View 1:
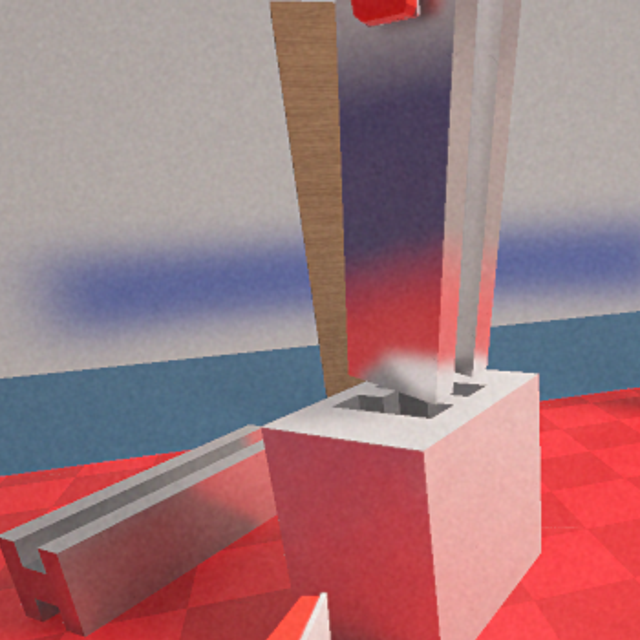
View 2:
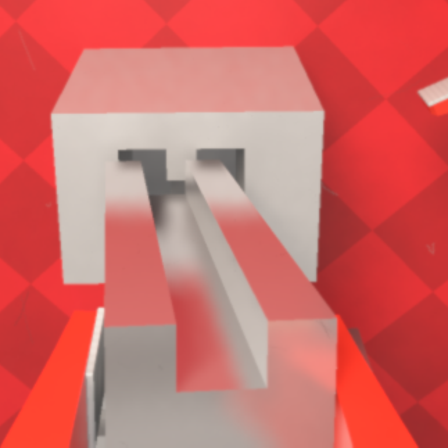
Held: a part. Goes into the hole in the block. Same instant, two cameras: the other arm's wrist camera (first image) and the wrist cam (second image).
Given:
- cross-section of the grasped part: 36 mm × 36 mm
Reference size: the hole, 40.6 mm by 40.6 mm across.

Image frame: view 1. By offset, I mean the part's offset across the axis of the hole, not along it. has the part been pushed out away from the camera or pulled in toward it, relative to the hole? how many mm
pushed out away from the camera, 4.8 mm
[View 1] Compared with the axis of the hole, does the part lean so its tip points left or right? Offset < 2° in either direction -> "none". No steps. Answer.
Left
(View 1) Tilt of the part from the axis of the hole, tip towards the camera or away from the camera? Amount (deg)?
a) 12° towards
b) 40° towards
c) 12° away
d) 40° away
c
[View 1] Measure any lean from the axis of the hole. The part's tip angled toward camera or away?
away
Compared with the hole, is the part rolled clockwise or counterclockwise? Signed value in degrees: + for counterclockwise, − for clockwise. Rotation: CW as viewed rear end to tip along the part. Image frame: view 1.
-1
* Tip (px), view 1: (419, 371)
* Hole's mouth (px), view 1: (411, 395)
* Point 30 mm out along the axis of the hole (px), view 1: (404, 311)
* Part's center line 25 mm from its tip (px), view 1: (421, 304)
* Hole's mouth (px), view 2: (182, 206)
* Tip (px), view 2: (163, 216)
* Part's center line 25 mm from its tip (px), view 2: (169, 238)
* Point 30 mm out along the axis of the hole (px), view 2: (181, 252)
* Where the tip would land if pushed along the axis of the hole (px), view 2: (163, 205)
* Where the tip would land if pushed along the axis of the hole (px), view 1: (421, 391)
